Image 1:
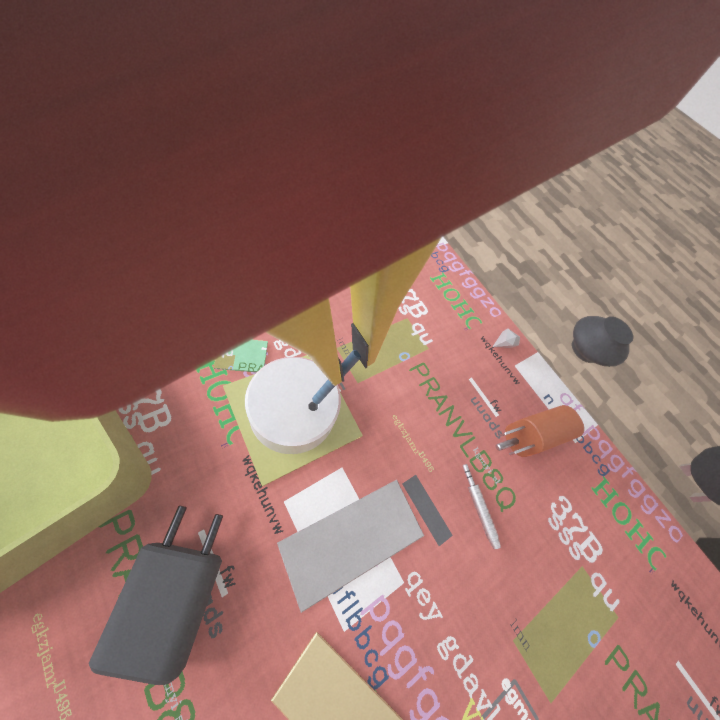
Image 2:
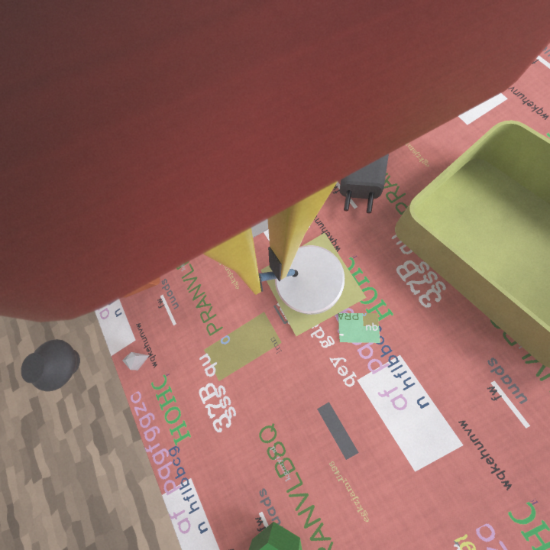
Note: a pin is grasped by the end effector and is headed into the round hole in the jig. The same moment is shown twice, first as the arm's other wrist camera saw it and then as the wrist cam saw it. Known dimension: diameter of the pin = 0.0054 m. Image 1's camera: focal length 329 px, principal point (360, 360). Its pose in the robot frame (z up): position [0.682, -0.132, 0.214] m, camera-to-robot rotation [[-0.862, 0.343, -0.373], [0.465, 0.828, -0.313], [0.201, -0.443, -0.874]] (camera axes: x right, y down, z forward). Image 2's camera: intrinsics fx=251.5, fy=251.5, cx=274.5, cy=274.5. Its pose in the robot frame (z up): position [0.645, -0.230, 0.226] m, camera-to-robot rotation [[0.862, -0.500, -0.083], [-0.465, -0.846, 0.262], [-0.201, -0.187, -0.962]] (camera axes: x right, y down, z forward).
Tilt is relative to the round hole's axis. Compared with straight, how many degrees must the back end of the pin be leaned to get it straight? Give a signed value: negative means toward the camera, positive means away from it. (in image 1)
-18.7°

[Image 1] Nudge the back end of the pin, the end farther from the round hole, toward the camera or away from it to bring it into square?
Toward the camera

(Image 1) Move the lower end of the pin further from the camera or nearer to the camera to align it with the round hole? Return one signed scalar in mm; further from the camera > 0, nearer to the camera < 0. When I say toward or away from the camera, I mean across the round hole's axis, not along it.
-0.7

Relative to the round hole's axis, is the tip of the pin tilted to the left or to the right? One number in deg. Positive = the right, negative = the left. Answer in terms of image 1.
-18.2

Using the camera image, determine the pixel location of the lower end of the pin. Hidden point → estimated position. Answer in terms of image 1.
(316, 400)

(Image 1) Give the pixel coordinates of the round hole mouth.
(313, 406)

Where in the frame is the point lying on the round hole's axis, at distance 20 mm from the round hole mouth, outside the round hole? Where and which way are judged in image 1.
(316, 394)

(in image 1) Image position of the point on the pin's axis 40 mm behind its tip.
(352, 358)

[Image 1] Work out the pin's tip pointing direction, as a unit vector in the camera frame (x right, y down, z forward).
[-0.53, 0.59, 0.61]

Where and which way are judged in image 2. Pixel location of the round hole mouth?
(294, 273)

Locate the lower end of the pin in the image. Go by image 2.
(292, 272)

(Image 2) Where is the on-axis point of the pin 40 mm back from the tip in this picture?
(262, 277)

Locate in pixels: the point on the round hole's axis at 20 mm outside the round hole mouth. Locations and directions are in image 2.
(290, 268)

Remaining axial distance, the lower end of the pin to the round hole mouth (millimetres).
8.2 mm

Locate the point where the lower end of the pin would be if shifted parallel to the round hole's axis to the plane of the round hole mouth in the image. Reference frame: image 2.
(293, 274)

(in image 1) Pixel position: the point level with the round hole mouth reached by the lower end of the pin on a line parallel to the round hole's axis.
(314, 405)

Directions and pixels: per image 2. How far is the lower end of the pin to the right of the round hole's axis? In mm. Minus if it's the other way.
-0.8
